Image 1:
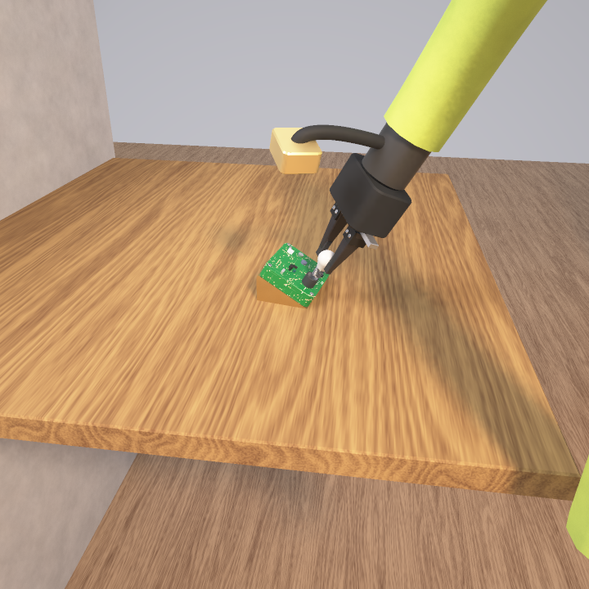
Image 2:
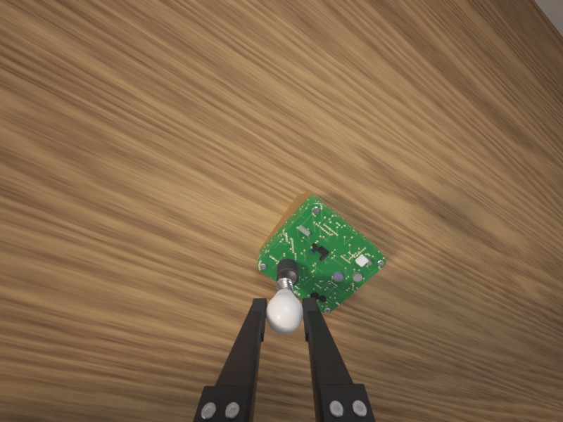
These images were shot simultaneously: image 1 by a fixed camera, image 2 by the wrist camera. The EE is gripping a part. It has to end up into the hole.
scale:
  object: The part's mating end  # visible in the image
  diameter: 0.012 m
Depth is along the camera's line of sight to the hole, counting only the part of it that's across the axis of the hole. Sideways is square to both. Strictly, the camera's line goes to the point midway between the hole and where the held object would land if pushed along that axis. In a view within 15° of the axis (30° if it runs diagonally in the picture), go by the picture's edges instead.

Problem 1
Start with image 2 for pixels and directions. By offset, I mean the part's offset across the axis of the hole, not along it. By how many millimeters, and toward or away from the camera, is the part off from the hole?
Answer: 2 mm away from the camera.
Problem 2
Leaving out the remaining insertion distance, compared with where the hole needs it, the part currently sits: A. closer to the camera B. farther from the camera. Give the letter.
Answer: B
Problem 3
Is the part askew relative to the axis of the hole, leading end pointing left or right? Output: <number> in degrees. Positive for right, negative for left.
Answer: 0
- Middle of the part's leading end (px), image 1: (316, 275)
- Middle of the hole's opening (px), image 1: (312, 276)
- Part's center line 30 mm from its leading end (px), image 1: (328, 256)
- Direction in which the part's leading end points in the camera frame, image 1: [-0.47, 0.69, 0.55]
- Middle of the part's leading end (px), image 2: (284, 284)
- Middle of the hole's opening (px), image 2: (287, 278)
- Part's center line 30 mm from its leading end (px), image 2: (284, 319)
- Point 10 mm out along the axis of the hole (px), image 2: (287, 287)
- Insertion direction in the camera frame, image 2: [-0.02, -0.34, 0.94]
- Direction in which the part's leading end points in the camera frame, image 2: [-0.02, -0.34, 0.94]
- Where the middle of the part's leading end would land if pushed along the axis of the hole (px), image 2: (284, 280)
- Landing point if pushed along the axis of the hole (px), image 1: (314, 277)
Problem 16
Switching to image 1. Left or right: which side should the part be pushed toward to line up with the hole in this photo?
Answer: left
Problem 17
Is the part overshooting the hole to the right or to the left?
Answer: right
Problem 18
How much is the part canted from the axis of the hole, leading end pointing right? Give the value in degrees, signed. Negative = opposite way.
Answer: 0
